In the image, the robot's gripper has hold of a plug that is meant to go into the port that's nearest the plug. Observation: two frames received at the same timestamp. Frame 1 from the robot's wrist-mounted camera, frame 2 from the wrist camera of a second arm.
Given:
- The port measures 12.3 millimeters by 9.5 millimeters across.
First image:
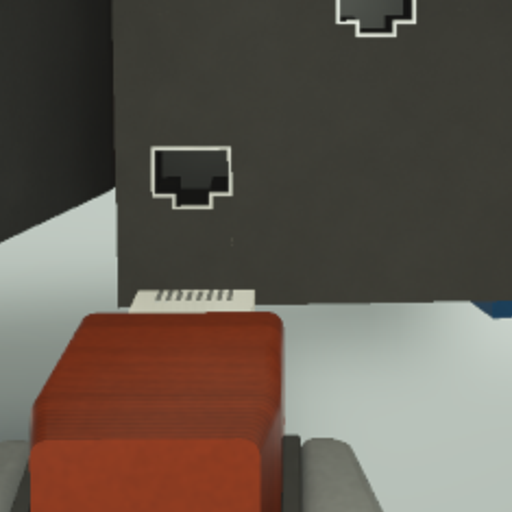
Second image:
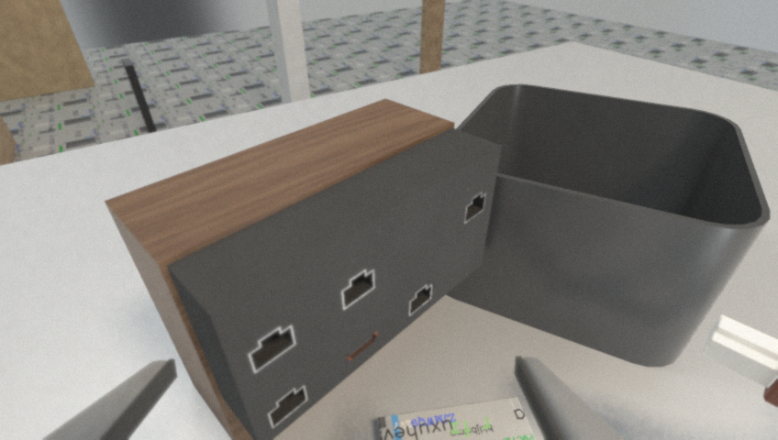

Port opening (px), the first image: (191, 171)
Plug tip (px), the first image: (197, 321)
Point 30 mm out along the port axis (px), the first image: (179, 209)
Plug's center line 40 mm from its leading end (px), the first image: (148, 501)
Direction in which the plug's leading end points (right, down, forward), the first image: [0.00, -0.07, 1.00]
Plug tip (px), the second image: (711, 334)
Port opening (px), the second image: (475, 208)
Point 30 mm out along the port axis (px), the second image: (544, 241)
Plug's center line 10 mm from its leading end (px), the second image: (754, 354)
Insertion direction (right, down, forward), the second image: [-0.71, -0.41, 0.57]
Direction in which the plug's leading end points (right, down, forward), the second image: [-0.73, -0.40, 0.55]
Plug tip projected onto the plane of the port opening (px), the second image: (467, 213)
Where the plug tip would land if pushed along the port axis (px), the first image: (223, 171)

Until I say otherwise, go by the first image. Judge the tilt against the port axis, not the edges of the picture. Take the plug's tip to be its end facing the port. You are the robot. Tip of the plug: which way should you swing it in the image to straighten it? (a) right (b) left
b

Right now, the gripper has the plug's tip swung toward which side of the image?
Right

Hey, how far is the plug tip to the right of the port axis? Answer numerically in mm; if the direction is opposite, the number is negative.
5.3

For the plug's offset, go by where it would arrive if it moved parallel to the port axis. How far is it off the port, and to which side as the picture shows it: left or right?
5.3 mm to the right

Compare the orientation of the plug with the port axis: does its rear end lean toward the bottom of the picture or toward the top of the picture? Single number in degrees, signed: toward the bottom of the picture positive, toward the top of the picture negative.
0

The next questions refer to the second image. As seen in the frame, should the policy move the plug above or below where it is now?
Above

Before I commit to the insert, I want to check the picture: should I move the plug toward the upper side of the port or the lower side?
Move it toward the upper side in the picture.
